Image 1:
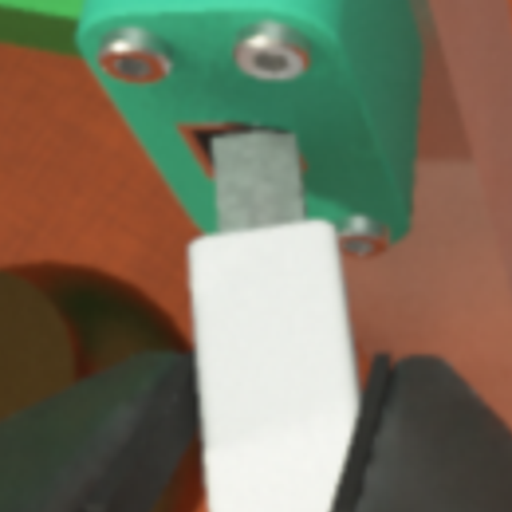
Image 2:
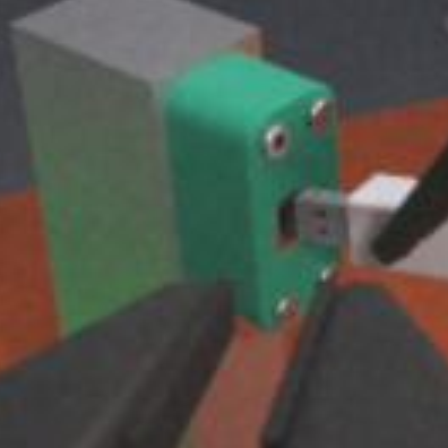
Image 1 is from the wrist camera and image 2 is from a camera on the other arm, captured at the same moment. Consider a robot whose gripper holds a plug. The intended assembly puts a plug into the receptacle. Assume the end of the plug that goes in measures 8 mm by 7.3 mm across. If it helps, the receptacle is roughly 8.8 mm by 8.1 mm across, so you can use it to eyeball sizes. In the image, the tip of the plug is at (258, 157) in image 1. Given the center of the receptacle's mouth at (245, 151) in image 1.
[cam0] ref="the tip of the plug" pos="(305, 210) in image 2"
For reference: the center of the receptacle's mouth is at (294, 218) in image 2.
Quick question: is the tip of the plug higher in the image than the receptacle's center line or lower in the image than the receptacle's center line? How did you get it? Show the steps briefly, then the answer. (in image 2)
Tip at (305, 210), receptacle at (294, 218)
Gap along the axis ≈ 1.3 mm
Pushed straight in, it lands at (300, 208)
Its miss has a component of 11.4 px toward the top of the picture
Scale that way ≈ 5.56 px/mm
Offset = 11.4 / 5.56 = 2.1 mm
=> higher

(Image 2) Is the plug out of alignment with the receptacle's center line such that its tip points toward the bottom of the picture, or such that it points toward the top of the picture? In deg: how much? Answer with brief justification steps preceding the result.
Tip at (305, 210)
20 mm back along its center line: (404, 224)
If it were straight, that would be at (391, 249)
The difference has a component of 28.3 px toward the top of the picture
At about 5.76 px/mm, that's 28.3 / 5.76 = 4.9 mm
Its rear end leans asin(4.9 / 20) = 14° that way, so its tip points toward the bottom of the picture
=> 14° down

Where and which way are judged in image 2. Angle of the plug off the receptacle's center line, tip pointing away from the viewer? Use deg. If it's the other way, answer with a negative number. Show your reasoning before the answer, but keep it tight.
If it were straight, the plug would be seen about 55° from end-on
It's seen about 60° from end-on
Its rear end leans 60 - 55 = 5° away from the viewer, so its tip points toward the viewer
=> -5

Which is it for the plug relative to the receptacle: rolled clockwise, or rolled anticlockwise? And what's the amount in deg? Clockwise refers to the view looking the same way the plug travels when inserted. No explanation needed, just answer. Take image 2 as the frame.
6° clockwise

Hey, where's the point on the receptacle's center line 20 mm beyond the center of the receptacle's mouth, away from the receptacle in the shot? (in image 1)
(220, 354)

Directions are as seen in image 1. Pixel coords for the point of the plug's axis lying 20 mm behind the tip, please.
(278, 346)

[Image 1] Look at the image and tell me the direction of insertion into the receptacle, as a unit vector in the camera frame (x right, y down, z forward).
[0.04, -0.89, 0.46]

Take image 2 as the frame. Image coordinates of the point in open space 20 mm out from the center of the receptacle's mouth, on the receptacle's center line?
(379, 257)

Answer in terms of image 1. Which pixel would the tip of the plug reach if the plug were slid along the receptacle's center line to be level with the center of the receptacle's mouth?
(260, 144)
